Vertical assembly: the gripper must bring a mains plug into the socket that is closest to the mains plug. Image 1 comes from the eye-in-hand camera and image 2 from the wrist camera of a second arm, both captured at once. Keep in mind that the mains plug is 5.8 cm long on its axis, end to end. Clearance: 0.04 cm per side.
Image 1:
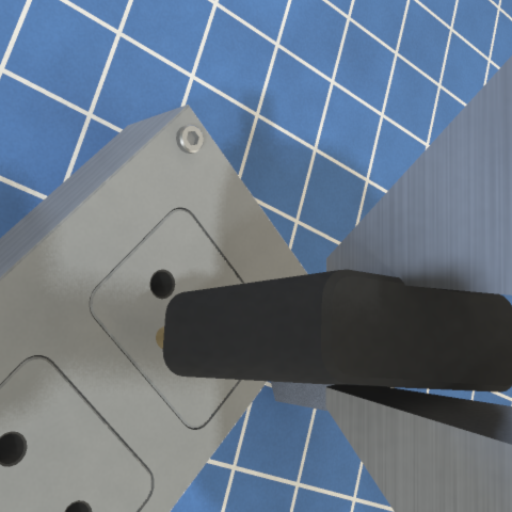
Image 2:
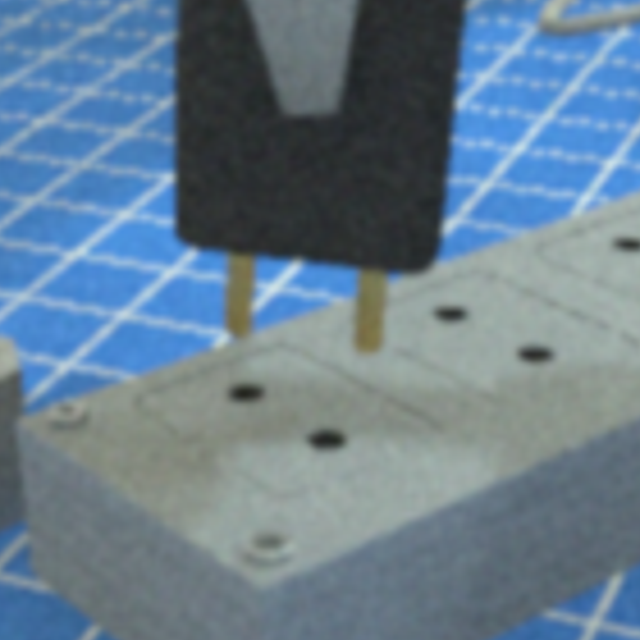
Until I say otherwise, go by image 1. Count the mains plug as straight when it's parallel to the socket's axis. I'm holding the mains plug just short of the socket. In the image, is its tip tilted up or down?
Down

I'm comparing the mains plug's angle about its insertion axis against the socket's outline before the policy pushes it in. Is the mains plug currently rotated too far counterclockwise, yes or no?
Yes.

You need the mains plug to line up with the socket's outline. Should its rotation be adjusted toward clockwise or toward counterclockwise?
It should be adjusted toward clockwise.

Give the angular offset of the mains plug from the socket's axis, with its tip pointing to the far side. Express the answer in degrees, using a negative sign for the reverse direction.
3

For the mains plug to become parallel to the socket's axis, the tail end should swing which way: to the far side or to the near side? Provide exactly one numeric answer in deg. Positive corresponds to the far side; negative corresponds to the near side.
3

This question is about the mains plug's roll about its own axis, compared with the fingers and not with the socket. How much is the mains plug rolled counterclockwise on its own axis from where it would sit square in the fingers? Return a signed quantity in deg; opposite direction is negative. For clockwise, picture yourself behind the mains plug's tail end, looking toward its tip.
-8

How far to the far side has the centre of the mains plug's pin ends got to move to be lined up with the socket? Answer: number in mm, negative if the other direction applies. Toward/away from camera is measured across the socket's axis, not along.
1.8
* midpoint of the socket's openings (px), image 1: [189, 317]
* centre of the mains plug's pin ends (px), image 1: [207, 341]
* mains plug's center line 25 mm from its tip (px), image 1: [284, 339]
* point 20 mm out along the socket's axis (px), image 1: [247, 321]
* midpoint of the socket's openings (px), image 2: [285, 416]
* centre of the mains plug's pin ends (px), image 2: [302, 340]
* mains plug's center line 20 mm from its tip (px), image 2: [309, 215]
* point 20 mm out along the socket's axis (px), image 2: [284, 290]
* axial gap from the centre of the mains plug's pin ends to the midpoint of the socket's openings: 10.3 mm
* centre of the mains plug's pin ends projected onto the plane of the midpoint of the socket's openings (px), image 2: [302, 402]
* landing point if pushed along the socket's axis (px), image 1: [179, 338]

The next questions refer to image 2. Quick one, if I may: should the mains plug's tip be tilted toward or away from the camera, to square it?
Toward

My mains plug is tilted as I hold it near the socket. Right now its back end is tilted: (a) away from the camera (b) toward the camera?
b

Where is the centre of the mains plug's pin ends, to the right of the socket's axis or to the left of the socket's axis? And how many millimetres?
2.6 mm right

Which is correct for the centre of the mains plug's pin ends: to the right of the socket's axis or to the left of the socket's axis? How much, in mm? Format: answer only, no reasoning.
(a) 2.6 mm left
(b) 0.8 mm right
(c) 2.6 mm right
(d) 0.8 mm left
c
